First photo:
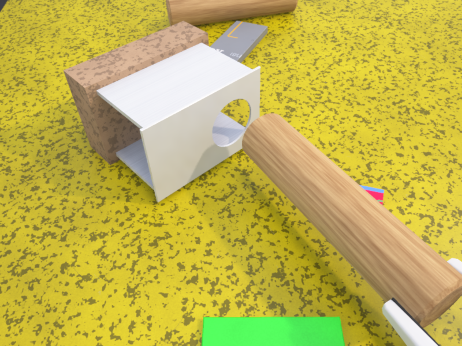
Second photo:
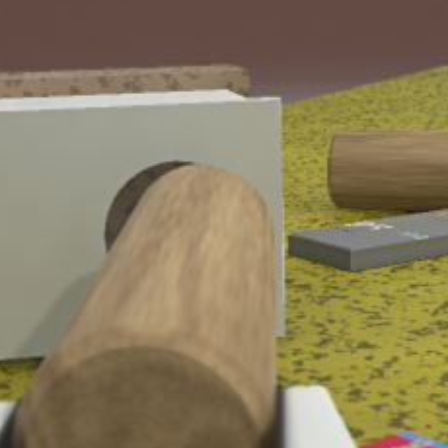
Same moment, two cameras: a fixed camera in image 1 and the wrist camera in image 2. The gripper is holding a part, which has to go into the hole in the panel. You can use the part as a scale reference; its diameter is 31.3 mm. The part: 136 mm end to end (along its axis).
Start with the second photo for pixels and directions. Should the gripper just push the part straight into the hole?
Not yet. Swing the part's rear end 11.8 degrees right, pivoting on its tip. Shift the part 2.3 mm left and 4.4 mm down in the image. Then guide it straight in.
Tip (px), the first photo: (261, 133)
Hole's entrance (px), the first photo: (232, 123)
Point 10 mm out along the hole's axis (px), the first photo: (242, 130)
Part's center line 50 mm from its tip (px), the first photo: (312, 182)
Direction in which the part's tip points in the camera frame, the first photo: [-0.51, -0.59, 0.62]
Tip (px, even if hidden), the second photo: (203, 235)
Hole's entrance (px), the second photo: (178, 234)
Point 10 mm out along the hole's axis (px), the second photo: (183, 242)
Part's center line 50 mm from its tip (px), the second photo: (189, 287)
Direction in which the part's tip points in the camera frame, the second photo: [0.00, -0.32, 0.95]
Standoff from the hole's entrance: 24.5 mm
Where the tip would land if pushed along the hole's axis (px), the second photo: (187, 216)
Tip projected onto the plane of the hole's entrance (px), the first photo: (234, 116)
